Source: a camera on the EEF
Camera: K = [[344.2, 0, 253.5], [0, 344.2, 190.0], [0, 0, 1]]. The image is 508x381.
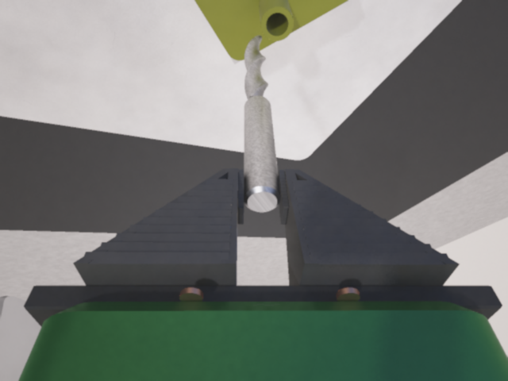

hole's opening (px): [277, 24]
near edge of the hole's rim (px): [276, 12]
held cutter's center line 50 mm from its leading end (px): [256, 84]
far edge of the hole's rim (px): [278, 36]
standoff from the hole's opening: 13 mm
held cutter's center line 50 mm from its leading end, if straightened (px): [256, 84]

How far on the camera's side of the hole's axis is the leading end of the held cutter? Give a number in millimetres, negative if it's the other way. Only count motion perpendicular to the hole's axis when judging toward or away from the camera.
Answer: -4

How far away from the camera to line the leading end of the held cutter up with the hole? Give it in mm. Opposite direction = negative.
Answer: -4
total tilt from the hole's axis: 0.0 degrees
